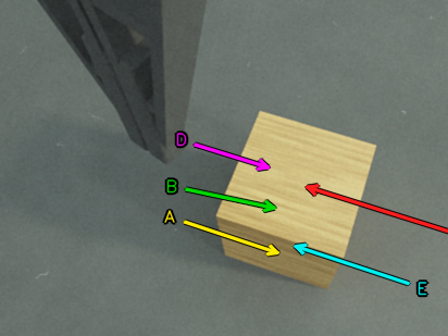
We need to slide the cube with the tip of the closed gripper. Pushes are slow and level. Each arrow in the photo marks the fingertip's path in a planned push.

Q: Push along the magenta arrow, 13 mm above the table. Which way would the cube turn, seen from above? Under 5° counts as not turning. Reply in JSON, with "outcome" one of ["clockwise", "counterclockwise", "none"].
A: {"outcome": "clockwise"}
